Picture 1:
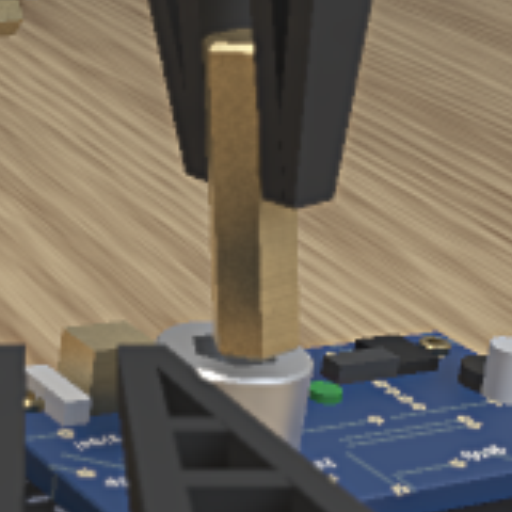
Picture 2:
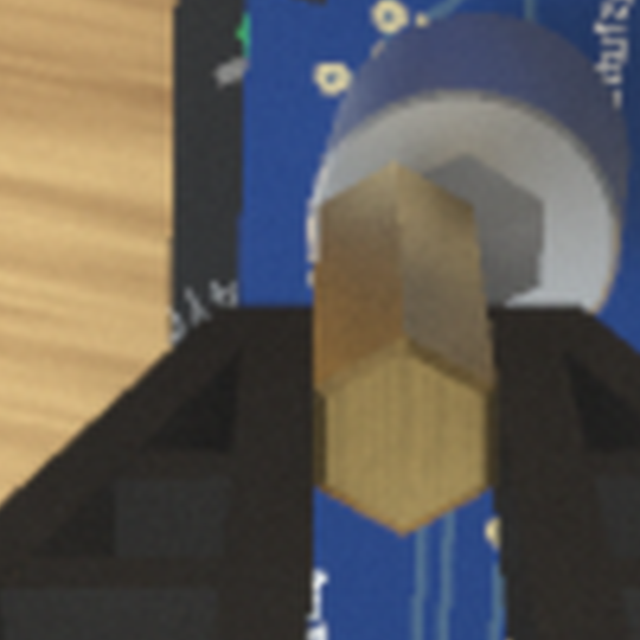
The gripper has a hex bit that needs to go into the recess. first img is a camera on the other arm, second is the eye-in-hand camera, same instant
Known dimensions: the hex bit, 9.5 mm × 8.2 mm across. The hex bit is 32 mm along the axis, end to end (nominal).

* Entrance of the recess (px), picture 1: (234, 349)
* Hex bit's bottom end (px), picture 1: (255, 346)
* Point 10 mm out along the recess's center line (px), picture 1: (248, 259)
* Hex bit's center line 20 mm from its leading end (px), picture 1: (251, 158)
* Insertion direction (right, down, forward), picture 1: [-0.10, 0.92, 0.37]
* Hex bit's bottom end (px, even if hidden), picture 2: (394, 245)
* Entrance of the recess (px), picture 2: (462, 239)
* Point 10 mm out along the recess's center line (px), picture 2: (447, 315)
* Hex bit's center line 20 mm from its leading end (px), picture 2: (400, 359)
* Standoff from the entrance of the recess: 1.7 mm
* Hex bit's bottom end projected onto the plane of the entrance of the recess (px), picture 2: (397, 233)
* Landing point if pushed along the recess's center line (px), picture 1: (253, 361)

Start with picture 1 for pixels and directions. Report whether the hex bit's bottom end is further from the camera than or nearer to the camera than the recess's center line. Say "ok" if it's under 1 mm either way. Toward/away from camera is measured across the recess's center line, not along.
Nearer

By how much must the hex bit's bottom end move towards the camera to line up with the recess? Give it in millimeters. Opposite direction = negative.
-2.8

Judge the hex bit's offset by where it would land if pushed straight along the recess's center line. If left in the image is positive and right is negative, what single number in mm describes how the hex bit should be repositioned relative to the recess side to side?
+2.1 mm

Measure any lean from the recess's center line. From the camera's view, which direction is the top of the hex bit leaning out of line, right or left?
Left

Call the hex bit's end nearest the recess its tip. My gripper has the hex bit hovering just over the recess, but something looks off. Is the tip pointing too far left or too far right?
Too far right.

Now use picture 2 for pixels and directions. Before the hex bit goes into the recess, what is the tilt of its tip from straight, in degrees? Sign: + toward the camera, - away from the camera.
-9°

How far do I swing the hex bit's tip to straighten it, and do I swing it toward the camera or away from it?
9°, toward the camera
